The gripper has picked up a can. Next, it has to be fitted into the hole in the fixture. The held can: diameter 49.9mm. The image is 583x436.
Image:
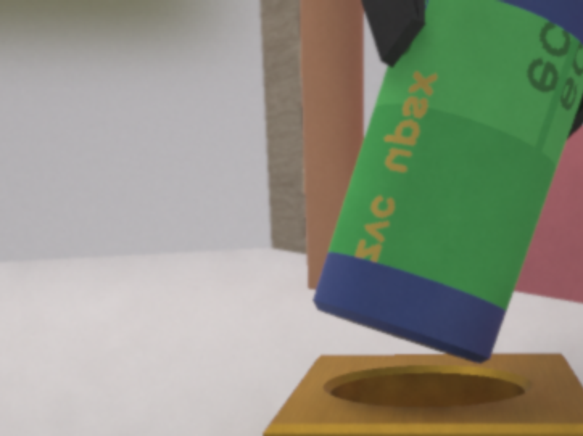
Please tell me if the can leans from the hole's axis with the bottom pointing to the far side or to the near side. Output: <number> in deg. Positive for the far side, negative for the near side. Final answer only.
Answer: -10

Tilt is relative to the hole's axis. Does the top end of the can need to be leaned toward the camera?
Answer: Yes

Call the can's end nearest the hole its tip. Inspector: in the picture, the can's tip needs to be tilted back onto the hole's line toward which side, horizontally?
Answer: Right

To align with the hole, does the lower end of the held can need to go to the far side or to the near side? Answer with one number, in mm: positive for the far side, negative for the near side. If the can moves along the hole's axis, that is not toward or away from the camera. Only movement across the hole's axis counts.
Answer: 3.1

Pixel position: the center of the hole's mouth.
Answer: (426, 384)

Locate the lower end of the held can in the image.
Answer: (398, 337)

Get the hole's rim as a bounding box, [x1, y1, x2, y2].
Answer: [330, 366, 524, 405]

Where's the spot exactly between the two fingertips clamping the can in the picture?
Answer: (491, 87)

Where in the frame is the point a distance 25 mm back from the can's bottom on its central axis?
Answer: (429, 246)

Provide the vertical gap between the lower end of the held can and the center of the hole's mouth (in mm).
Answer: 13.6 mm

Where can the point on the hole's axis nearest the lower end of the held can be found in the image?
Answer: (426, 334)

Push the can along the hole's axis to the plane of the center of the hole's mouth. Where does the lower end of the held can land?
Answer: (399, 386)
